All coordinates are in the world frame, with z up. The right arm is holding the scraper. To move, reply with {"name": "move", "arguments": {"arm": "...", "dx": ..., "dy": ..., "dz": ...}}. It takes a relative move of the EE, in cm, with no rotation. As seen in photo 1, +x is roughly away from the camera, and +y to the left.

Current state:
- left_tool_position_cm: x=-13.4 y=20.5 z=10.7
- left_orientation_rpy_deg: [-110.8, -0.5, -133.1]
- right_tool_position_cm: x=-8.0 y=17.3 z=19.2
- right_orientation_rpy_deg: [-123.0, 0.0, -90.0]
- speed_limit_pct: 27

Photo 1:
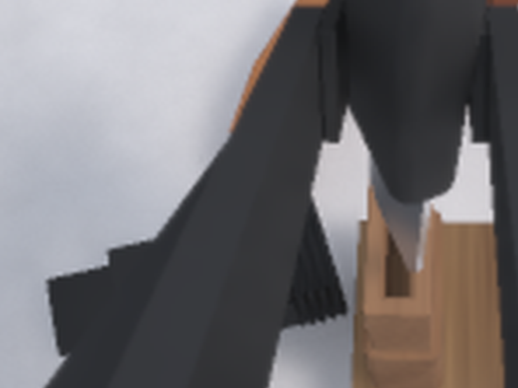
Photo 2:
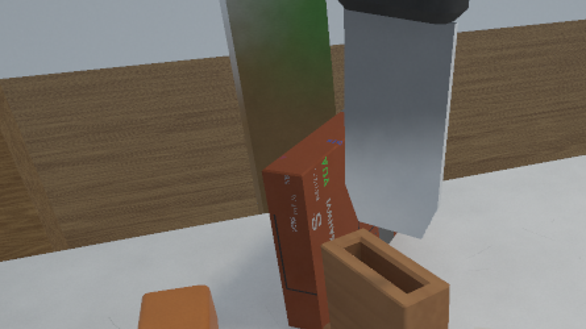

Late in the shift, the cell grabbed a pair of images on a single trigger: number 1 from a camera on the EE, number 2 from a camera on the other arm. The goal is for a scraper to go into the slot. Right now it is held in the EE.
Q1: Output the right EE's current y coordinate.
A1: 17.3
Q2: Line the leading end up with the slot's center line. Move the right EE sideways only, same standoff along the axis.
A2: {"name": "move", "arguments": {"arm": "right", "dx": 0.4, "dy": 0.0, "dz": 0.0}}
